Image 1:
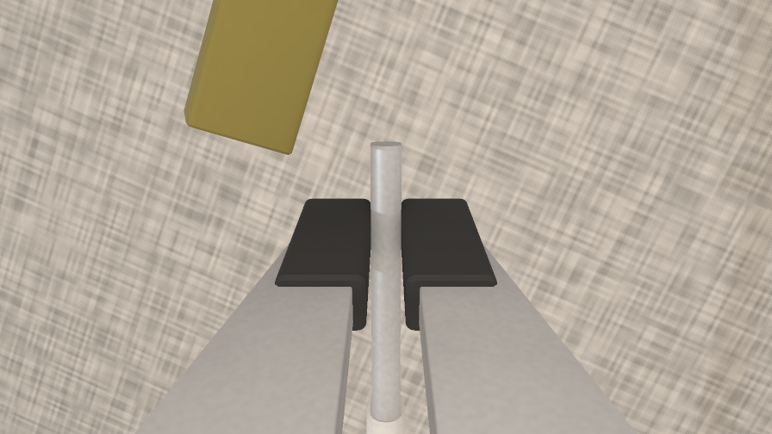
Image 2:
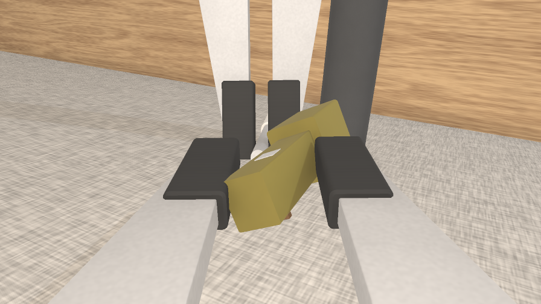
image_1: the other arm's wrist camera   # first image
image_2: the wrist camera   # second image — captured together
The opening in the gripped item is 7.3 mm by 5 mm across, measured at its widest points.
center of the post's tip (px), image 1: [386, 143]
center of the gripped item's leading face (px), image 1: [234, 133]
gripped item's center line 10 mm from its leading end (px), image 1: [256, 55]
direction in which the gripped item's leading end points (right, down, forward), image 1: [-0.32, 0.93, 0.16]
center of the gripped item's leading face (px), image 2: [325, 130]
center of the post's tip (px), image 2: [258, 161]
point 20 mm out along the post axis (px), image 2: [250, 182]
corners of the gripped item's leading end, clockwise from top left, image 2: [296, 112], [337, 98], [355, 148], [314, 160]
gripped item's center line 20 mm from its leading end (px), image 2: [303, 151]
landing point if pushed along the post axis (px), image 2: [324, 128]
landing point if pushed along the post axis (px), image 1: [235, 151]
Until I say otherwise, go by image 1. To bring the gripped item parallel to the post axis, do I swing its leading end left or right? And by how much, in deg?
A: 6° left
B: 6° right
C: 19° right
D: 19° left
C
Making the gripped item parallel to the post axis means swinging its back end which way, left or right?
left
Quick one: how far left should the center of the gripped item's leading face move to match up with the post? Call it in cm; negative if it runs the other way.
-2.02
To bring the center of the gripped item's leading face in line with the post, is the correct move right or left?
right
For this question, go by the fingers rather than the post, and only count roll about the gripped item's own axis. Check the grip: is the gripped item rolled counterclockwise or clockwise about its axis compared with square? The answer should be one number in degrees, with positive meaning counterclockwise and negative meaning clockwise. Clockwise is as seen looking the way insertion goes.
22
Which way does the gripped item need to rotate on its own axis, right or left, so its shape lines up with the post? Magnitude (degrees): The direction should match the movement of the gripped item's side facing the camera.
21° left
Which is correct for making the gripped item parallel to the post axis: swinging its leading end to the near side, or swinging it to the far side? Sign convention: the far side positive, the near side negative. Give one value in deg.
1
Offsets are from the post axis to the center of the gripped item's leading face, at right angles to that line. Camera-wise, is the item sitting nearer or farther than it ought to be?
nearer
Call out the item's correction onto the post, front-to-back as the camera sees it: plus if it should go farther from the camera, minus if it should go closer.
+7.0 mm
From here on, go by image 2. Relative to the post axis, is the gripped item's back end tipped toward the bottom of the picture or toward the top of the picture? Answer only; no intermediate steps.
down
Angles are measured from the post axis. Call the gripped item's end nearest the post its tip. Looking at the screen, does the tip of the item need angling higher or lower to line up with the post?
Lower
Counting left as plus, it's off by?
-18.9 mm
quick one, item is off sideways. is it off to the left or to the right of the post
to the right
